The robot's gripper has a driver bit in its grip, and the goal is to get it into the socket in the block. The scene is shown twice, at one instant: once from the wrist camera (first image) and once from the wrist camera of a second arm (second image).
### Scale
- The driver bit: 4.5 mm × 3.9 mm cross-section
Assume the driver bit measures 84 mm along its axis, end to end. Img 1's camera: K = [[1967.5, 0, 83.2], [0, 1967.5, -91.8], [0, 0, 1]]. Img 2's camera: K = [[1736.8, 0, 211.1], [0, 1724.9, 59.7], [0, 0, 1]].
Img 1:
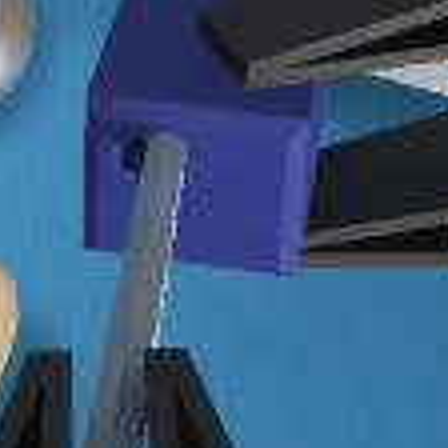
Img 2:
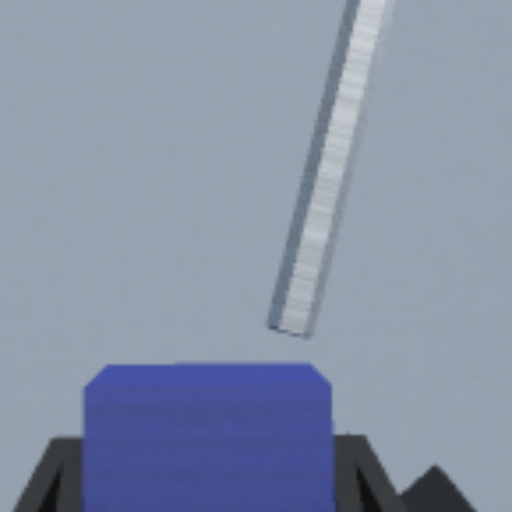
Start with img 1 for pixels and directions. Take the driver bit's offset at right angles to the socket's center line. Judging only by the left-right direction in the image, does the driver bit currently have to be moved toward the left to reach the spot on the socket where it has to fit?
Yes
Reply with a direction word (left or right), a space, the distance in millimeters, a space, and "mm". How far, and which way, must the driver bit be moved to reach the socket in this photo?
left 3 mm
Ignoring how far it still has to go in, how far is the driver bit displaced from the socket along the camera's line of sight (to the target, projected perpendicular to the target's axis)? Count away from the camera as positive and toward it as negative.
-4 mm
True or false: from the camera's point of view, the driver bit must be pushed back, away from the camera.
True
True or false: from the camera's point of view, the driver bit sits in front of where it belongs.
True
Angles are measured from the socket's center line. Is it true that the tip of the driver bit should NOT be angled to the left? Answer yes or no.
yes
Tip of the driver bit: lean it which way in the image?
Right
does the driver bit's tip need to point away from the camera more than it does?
no
